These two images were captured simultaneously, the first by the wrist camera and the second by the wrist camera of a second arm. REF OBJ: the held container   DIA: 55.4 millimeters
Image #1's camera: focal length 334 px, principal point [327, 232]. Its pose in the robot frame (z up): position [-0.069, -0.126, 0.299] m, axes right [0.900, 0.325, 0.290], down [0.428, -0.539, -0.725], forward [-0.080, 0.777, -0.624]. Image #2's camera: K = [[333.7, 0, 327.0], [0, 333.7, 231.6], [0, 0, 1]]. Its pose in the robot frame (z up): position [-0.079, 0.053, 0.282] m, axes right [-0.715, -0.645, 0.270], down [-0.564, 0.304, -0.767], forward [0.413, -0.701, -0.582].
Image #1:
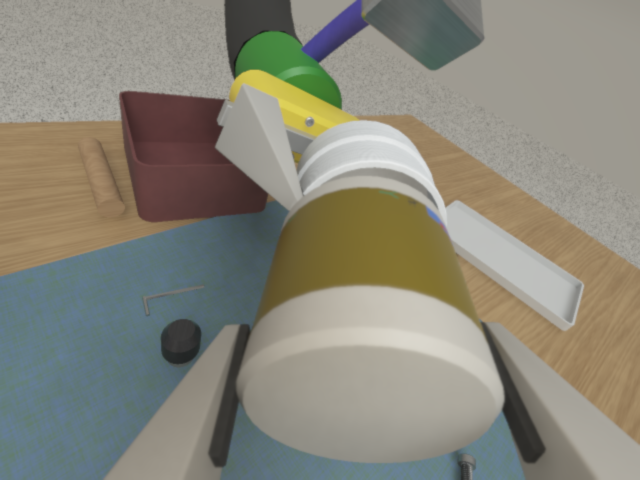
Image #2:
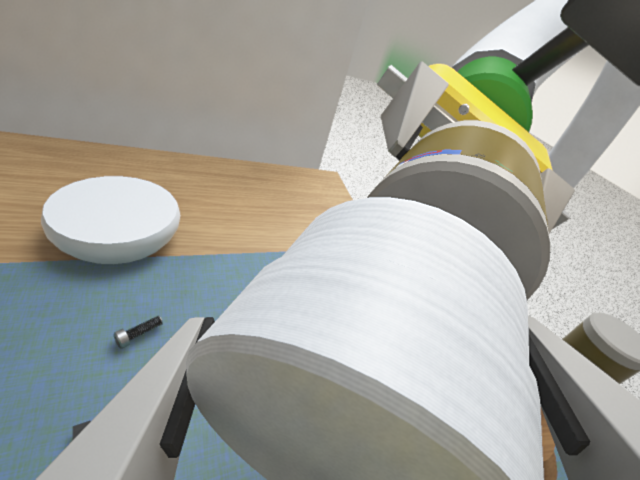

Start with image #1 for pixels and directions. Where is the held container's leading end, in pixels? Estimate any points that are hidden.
[362, 245]

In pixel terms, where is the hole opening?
[367, 234]

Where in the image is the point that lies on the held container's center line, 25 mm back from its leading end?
[363, 302]

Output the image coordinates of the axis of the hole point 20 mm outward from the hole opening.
[373, 266]

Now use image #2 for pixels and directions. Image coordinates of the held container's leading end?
[439, 253]

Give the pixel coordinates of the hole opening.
[396, 296]

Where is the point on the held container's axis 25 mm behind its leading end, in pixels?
[452, 217]

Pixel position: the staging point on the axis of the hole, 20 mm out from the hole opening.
[413, 253]

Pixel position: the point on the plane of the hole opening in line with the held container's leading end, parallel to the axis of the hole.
[427, 294]

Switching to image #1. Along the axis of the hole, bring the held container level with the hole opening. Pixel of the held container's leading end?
[357, 217]

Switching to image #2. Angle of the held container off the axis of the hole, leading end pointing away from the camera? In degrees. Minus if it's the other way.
-5.0

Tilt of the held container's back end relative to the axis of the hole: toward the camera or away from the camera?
Away

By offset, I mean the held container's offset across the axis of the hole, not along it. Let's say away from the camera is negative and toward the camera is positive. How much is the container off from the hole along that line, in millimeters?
+5 mm

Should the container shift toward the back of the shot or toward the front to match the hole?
Toward the back

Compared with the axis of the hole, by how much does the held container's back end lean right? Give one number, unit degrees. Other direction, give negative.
2.1

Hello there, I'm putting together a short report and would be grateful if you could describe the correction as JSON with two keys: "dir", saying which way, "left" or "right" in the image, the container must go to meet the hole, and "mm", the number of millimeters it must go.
{"dir": "left", "mm": 7}

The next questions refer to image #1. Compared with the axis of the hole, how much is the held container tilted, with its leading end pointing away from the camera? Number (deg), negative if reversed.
-2.7

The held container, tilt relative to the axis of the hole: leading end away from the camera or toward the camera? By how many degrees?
2.7° toward
